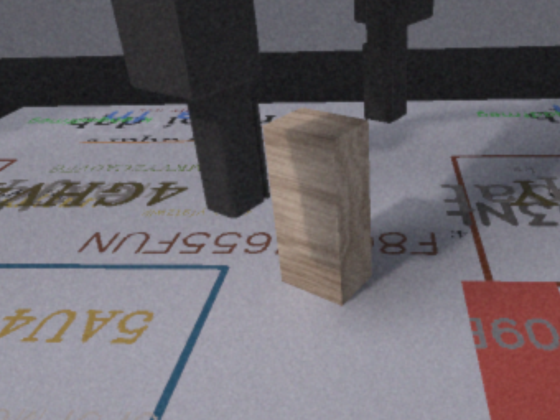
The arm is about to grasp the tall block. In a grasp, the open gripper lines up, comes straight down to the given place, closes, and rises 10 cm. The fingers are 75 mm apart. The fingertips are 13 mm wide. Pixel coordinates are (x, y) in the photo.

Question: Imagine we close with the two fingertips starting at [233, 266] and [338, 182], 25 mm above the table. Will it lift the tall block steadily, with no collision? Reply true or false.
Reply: true
